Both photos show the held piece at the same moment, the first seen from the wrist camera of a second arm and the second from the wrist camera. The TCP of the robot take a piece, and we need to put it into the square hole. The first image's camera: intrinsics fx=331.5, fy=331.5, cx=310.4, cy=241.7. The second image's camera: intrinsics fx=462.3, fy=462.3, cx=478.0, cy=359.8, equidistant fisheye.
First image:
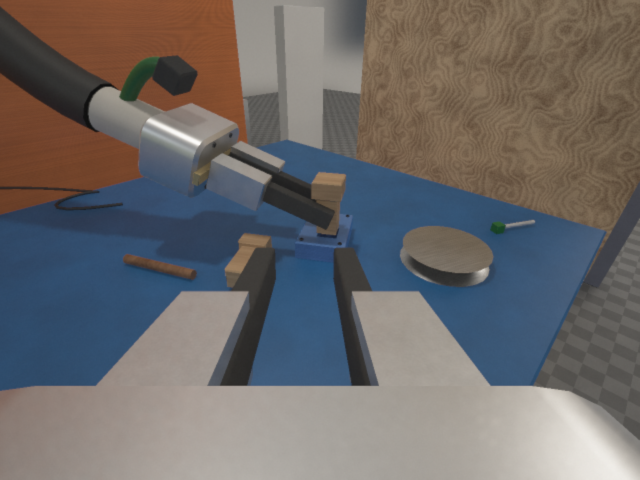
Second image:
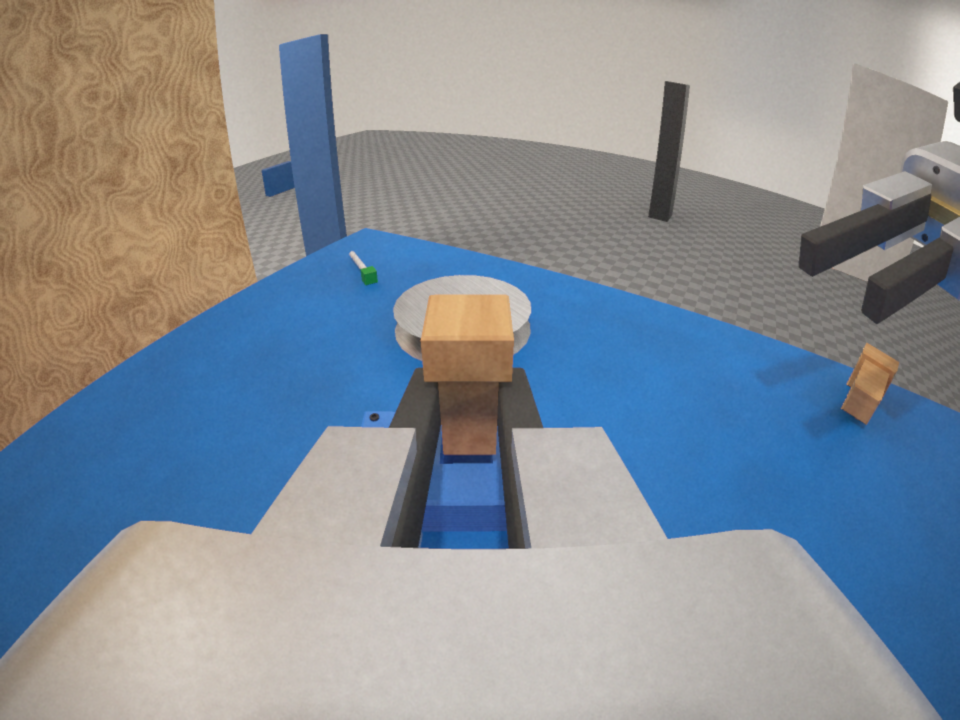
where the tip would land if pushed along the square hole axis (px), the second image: (470, 444)
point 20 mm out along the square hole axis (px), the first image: (328, 215)
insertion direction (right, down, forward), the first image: [0.00, 0.84, 0.54]
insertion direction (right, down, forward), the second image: [0.00, 0.80, 0.59]
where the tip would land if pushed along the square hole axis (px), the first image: (327, 233)
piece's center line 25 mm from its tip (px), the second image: (469, 388)
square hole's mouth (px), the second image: (466, 444)

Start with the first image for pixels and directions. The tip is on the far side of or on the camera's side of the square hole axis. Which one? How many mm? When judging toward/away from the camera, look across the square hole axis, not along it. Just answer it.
1 mm to the camera's side

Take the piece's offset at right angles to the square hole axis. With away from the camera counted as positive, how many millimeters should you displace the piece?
1 mm
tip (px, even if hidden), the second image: (470, 437)
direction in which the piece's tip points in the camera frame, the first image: [0.00, 0.84, 0.54]
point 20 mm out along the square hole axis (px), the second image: (465, 407)
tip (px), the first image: (327, 230)
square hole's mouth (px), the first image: (328, 232)
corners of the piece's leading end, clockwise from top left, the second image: (449, 422), (491, 422), (492, 454), (447, 454)

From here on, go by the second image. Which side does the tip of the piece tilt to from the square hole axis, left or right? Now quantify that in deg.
0 degrees
